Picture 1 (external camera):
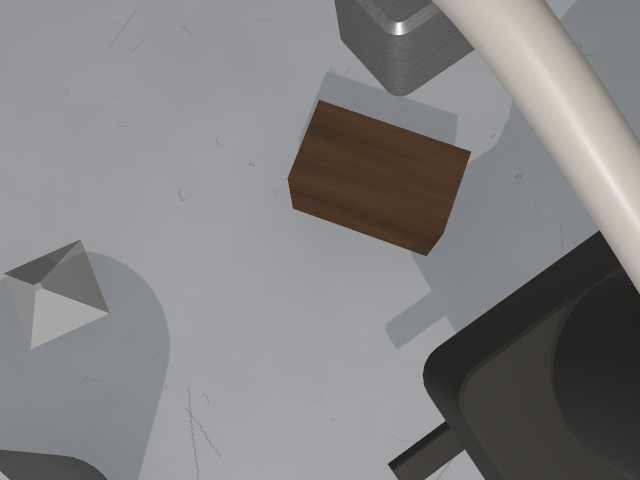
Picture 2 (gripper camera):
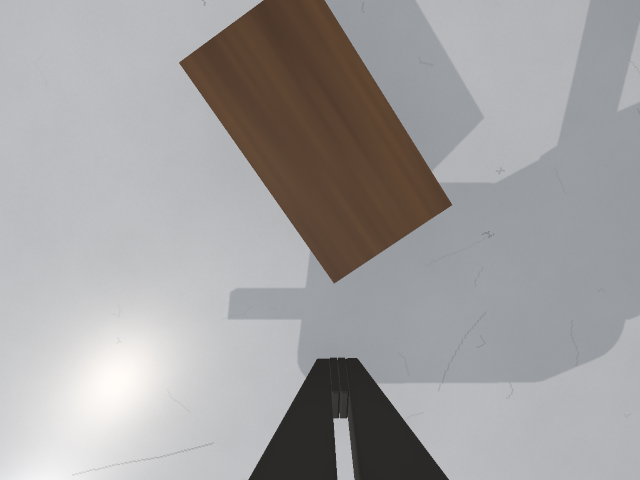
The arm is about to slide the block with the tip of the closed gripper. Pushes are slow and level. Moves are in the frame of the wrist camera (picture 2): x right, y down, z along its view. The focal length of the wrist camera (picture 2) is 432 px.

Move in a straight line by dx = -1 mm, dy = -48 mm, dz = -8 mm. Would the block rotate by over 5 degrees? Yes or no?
No
